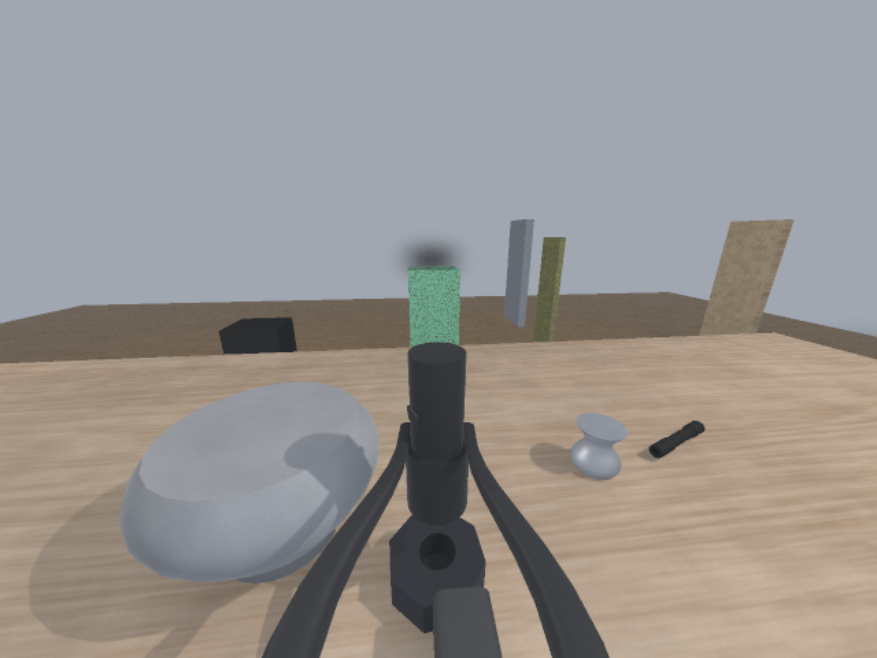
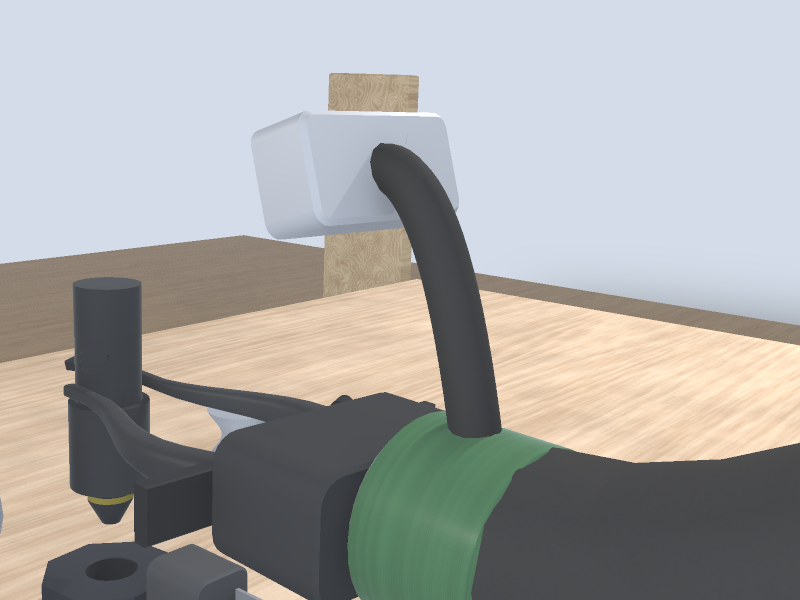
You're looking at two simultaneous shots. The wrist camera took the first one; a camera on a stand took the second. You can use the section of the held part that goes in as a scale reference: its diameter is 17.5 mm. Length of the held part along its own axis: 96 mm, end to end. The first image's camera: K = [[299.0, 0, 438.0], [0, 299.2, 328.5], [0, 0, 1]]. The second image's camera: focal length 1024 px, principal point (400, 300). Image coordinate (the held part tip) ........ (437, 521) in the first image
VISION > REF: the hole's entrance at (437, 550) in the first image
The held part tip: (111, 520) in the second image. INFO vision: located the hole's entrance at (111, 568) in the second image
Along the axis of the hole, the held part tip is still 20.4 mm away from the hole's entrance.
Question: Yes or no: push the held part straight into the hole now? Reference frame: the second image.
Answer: Yes. It's lined up and straight, so guide it straight in.
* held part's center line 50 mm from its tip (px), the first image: (437, 441)
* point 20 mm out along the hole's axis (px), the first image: (437, 522)
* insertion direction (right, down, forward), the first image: [0.00, 0.95, 0.30]
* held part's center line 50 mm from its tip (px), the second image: (109, 399)
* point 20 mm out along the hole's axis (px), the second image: (110, 521)
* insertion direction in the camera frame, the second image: [-0.04, 0.98, 0.20]
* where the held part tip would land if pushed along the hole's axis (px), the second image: (111, 568)
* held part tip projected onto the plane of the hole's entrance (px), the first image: (437, 550)
